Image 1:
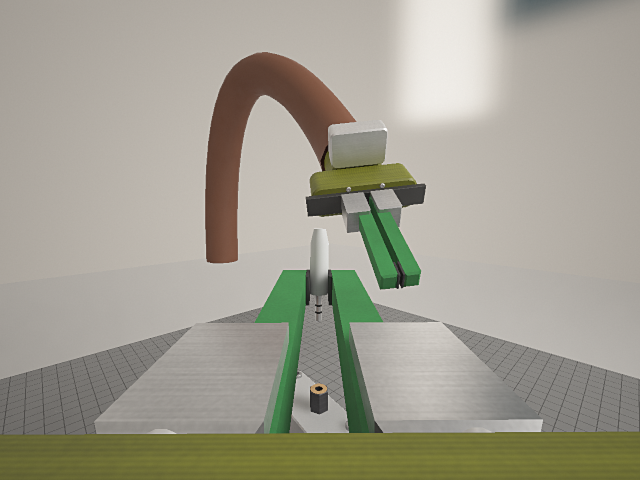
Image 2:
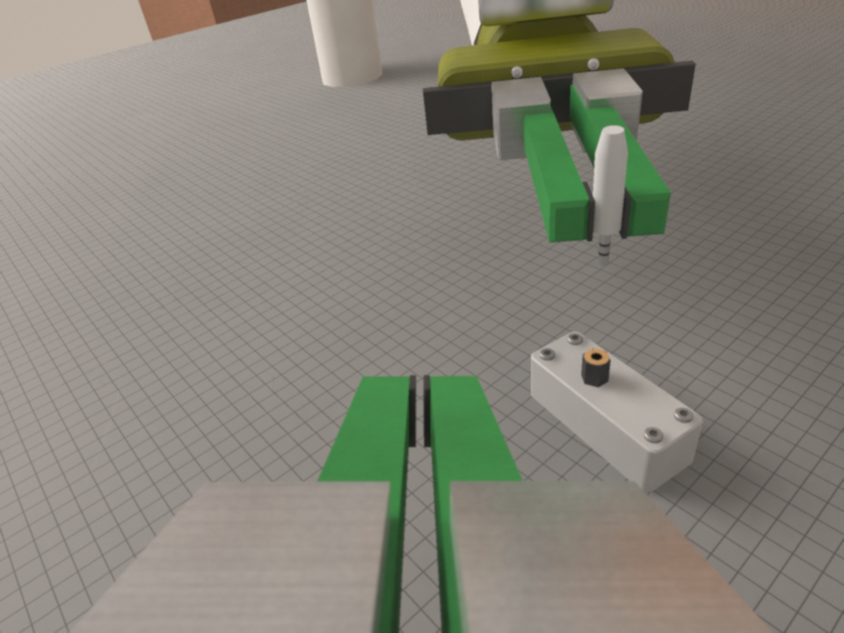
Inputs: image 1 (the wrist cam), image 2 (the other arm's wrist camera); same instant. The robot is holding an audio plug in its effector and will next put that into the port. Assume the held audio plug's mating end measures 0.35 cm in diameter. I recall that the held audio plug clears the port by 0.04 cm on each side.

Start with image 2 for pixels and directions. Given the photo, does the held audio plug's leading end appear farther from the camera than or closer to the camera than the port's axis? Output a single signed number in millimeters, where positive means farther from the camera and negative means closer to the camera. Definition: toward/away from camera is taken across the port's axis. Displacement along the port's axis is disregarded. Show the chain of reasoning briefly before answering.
Image 2: lower end at (603, 263), port at (596, 356)
Image 1: lower end at (318, 320), port at (318, 388)
Let g be the gap along the axis, d the offset away from image 2's camera, and s the offset to the right in image 2
s ≈ -0.6 mm
In image 2 it looks 30.7 mm out along the axis: 0.75 g + 0.66 d = 30.7
In image 1 it looks 30.3 mm out along the axis: 0.84 g - 0.53 d + 0.13 s = 30.3
Solving: g = 38.2 mm, d = 3.2 mm
Answer: 3.2
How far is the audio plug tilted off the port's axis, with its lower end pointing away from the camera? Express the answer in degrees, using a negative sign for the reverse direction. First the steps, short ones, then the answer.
Lower end at (603, 263)
30 mm back along its center line: (609, 181)
If it were straight, that would be at (610, 179)
The difference has a component of 1.8 px closer to the camera
At about 1.47 px/mm, that's 1.8 / 1.47 = 1.2 mm
Its tail end leans asin(1.2 / 30) = 2° that way, so its lower end points farther from the camera
Answer: 2
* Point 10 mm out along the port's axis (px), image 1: (318, 370)
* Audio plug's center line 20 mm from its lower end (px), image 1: (318, 281)
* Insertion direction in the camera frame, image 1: [0.00, 0.99, 0.12]
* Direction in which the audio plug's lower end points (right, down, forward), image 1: [-0.02, 1.00, 0.08]
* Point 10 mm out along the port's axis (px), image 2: (598, 335)
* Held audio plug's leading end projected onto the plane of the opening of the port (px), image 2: (595, 351)
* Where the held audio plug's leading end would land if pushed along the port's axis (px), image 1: (318, 392)
